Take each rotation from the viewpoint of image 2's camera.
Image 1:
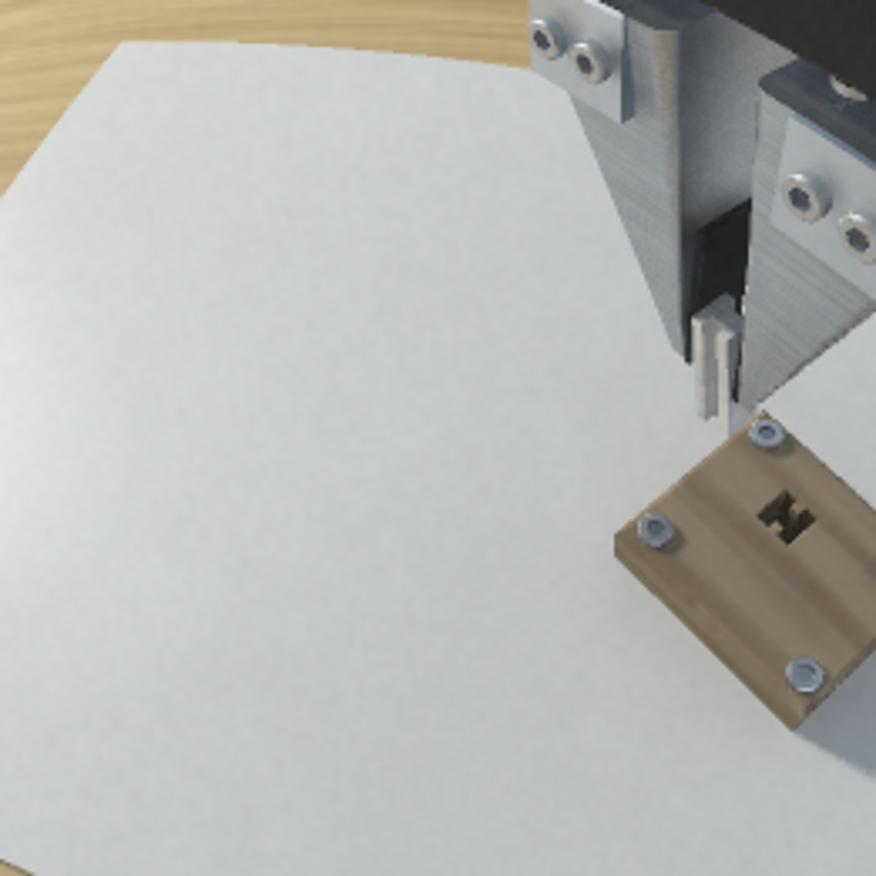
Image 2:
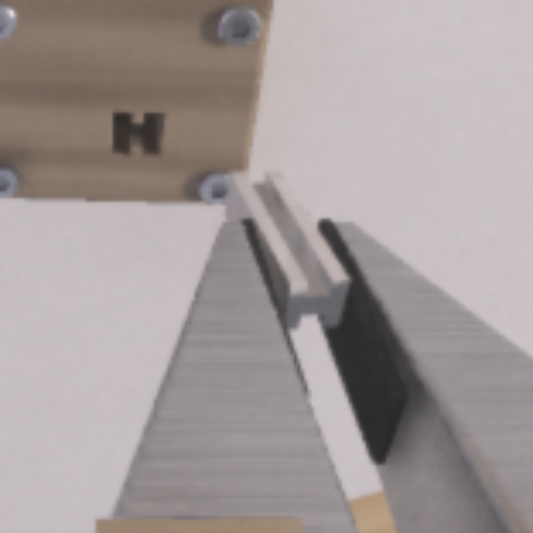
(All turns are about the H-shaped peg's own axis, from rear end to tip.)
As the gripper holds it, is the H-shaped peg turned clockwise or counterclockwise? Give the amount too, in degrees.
0°
